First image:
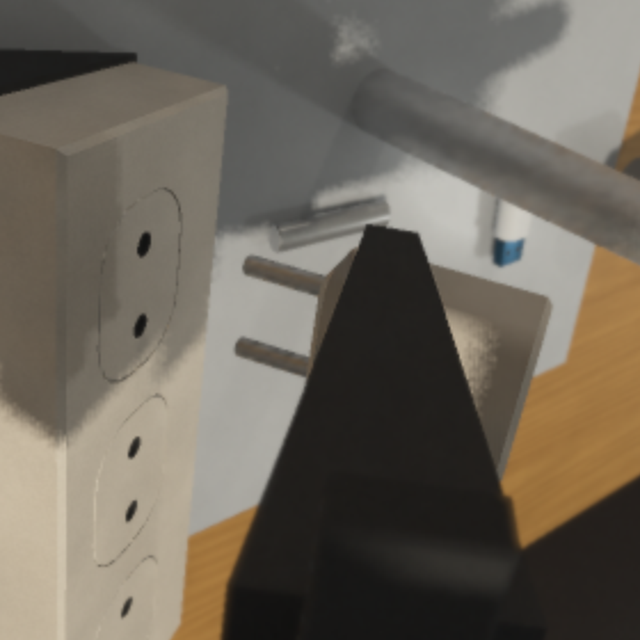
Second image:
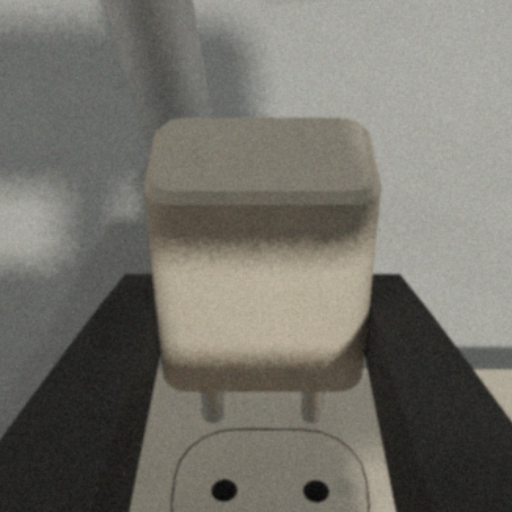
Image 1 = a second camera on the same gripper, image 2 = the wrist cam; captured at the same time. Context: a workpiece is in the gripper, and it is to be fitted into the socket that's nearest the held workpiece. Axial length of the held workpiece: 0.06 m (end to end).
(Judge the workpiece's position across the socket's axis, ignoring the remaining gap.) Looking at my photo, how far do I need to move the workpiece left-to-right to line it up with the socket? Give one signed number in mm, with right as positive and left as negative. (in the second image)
+1.6 mm

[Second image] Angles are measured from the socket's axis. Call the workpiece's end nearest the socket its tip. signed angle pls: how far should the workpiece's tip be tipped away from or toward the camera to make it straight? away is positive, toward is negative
-2°
